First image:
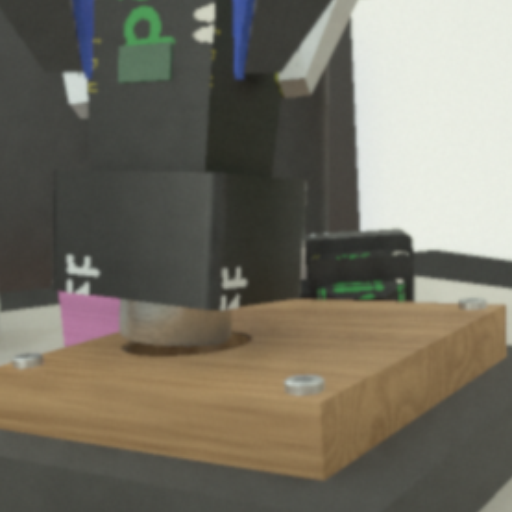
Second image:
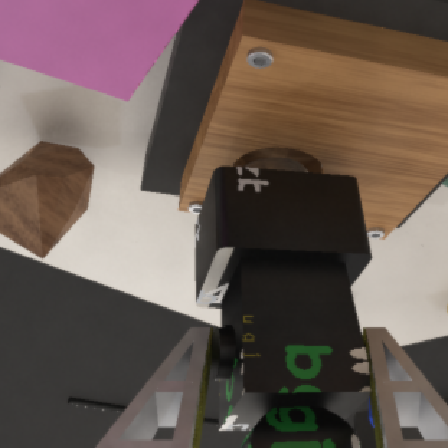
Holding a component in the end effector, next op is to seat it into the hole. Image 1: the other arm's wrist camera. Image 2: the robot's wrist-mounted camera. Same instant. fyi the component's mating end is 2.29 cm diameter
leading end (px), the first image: (174, 337)
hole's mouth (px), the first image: (186, 342)
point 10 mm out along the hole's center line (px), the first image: (182, 294)
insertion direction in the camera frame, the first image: [0.08, 0.98, 0.17]
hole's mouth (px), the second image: (277, 172)
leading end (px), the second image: (271, 179)
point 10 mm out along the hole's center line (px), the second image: (277, 202)
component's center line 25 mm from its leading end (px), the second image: (278, 255)
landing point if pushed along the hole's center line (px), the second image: (271, 174)
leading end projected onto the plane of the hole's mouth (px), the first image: (175, 343)

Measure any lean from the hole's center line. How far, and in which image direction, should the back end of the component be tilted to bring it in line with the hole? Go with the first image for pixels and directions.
7° to the left

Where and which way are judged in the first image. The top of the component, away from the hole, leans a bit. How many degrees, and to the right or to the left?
7° to the right

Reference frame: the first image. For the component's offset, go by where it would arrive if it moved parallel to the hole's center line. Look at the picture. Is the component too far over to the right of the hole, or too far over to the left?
left

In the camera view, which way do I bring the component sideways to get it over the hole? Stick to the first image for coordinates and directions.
To the right

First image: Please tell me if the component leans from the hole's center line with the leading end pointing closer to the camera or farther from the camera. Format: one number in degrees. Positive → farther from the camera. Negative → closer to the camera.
-1

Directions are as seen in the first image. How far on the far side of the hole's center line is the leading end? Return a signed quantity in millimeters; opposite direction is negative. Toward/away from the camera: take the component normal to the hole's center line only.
-0.6
